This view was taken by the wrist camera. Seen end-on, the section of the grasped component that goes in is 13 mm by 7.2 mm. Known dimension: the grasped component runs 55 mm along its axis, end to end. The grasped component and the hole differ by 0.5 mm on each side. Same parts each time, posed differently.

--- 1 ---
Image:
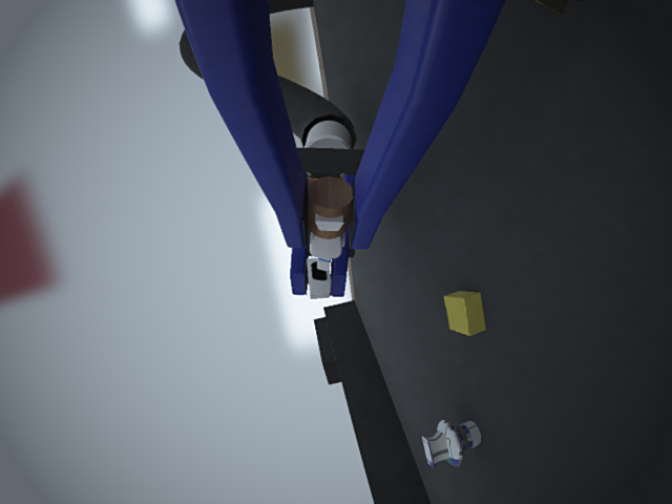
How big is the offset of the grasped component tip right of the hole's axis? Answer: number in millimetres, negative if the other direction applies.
2.6
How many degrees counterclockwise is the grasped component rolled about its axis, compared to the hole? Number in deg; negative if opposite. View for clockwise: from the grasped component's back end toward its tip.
-7
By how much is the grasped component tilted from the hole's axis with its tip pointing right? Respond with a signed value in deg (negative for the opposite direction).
-1
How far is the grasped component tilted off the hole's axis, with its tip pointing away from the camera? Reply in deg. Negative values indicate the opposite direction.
-5
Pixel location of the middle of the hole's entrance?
(319, 270)
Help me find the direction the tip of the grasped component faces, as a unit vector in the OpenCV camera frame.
[-0.07, 0.62, 0.78]
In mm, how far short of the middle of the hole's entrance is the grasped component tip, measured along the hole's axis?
8.3 mm

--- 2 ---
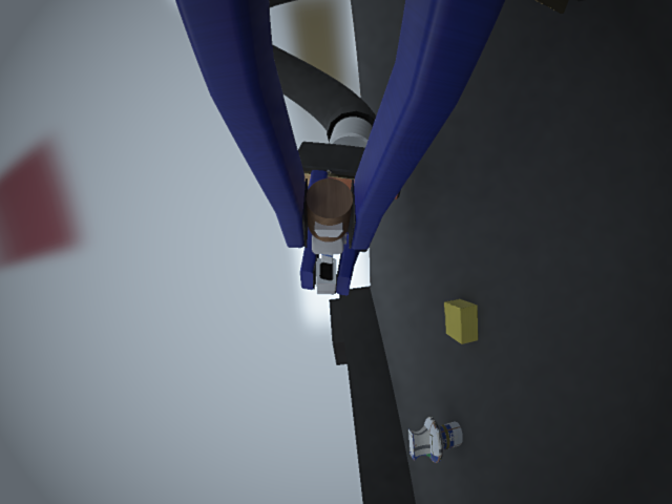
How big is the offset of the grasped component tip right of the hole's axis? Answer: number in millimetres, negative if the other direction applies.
0.0
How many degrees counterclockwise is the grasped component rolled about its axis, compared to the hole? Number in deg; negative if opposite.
0
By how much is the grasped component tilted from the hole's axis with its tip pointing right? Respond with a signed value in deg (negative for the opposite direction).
0
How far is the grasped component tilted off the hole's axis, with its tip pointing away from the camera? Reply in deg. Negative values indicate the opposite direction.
0
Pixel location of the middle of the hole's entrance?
(326, 270)
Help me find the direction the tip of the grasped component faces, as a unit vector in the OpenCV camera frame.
[-0.02, 0.47, 0.88]
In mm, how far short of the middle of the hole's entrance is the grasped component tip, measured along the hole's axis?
24.4 mm

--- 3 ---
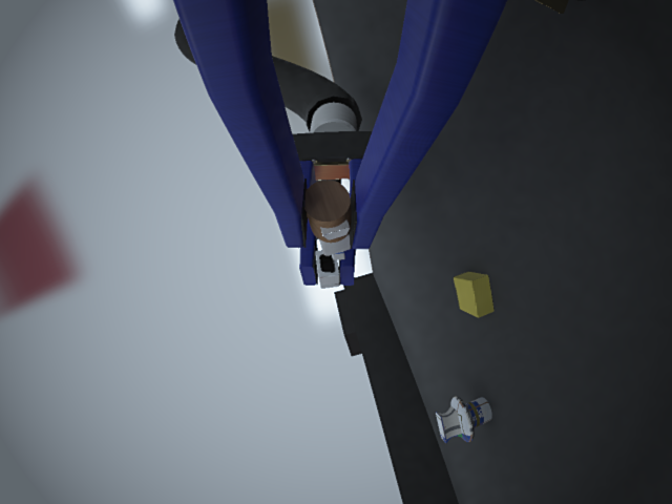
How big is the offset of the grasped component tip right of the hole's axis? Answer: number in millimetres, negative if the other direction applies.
6.6
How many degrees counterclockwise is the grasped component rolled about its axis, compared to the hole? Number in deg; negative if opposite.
9
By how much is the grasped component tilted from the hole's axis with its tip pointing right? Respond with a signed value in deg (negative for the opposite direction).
4
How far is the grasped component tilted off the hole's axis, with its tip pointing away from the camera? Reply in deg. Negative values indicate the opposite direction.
1
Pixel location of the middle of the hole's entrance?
(327, 262)
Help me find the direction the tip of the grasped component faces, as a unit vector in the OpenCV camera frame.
[0.11, 0.42, 0.90]
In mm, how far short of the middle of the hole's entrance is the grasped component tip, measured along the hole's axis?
11.9 mm

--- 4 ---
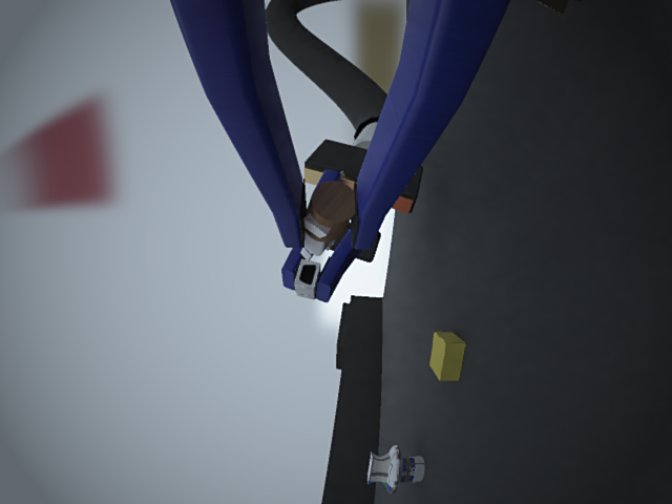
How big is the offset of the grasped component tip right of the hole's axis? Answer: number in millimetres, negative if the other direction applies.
2.6
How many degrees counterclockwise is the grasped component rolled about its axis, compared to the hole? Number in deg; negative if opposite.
-20
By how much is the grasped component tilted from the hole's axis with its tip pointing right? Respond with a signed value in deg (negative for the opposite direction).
-14
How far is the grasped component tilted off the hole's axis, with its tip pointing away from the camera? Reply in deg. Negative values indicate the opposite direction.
5
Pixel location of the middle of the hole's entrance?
(307, 273)
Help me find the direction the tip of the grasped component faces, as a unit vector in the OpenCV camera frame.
[-0.27, 0.41, 0.87]
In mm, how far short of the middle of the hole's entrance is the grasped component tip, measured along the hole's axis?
19.3 mm
